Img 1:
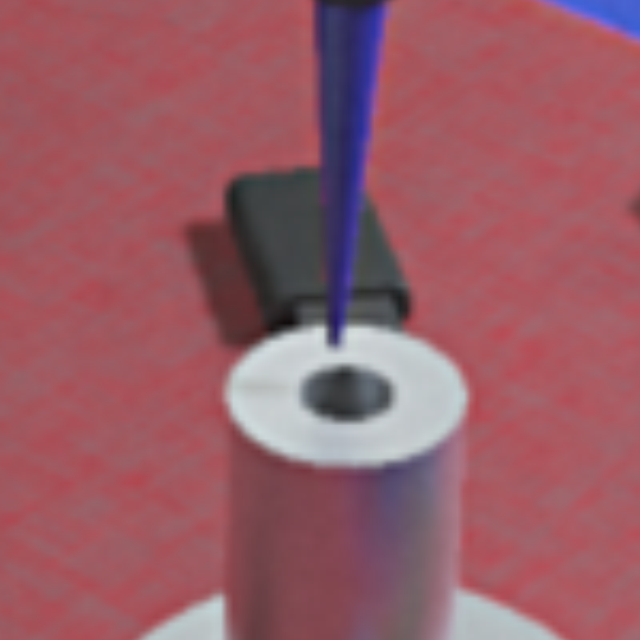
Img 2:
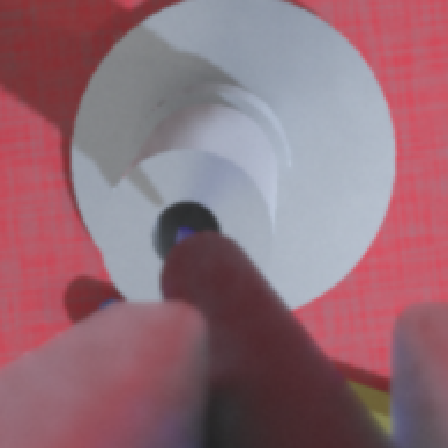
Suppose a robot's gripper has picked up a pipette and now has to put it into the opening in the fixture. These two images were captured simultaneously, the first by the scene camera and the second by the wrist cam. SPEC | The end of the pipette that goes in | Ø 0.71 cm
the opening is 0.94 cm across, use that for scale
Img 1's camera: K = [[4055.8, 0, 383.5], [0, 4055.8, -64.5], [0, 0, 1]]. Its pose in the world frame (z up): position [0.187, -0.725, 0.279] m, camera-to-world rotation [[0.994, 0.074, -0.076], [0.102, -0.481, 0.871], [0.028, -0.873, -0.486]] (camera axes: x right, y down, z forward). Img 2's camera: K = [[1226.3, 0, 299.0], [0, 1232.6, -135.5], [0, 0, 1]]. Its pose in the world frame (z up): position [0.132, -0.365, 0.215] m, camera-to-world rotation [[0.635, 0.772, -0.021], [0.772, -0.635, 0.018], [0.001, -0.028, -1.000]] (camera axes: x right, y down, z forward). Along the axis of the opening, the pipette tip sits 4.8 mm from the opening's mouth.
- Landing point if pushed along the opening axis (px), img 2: (186, 222)
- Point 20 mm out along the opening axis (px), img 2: (171, 282)
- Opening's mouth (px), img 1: (346, 393)
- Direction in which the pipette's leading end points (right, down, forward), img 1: [-0.04, 0.95, 0.30]
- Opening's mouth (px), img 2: (186, 236)
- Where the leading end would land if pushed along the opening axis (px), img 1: (333, 386)
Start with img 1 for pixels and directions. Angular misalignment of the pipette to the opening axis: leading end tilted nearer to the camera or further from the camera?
Nearer
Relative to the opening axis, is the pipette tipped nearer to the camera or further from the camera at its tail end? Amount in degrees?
11.8° further
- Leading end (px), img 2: (183, 232)
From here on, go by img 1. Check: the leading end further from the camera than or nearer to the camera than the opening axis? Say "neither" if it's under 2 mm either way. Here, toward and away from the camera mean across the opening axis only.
neither
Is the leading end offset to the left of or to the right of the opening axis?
Left
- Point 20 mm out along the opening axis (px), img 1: (351, 220)
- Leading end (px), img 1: (334, 345)
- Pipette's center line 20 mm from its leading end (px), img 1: (343, 150)
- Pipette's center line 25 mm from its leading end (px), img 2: (197, 262)
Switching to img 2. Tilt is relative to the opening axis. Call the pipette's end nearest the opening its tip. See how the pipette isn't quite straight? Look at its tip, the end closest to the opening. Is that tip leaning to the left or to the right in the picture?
Left
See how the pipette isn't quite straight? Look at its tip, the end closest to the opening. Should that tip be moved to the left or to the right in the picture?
Right
